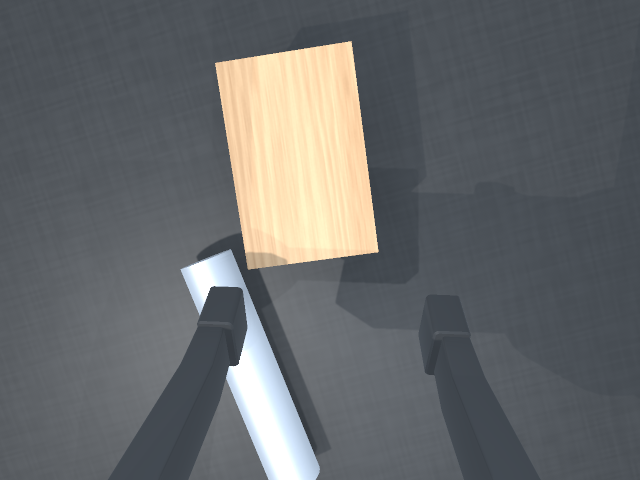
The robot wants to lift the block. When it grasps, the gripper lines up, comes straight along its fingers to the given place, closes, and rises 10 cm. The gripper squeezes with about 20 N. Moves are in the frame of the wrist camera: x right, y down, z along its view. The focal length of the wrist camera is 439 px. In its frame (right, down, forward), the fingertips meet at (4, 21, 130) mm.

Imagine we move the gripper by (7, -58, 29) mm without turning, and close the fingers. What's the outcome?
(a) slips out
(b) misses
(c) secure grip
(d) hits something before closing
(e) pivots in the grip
d
